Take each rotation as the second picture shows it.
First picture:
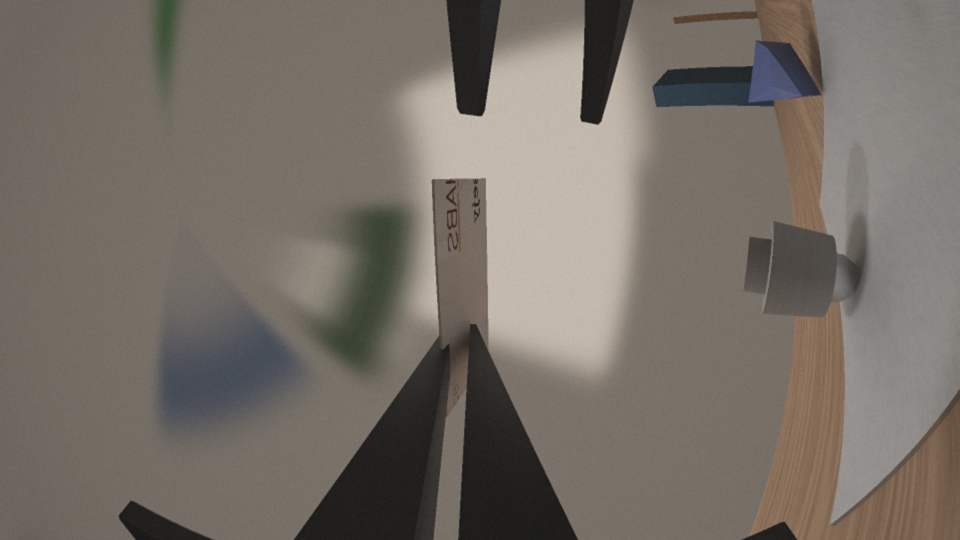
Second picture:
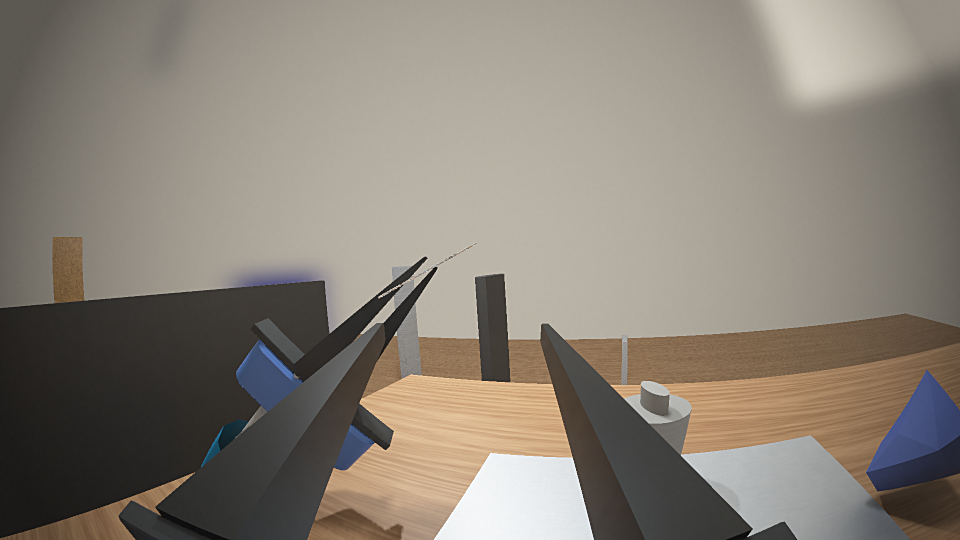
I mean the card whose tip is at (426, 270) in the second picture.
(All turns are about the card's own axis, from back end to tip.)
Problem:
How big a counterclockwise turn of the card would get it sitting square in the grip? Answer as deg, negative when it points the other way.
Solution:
18

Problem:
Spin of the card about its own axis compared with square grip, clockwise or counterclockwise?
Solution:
Clockwise
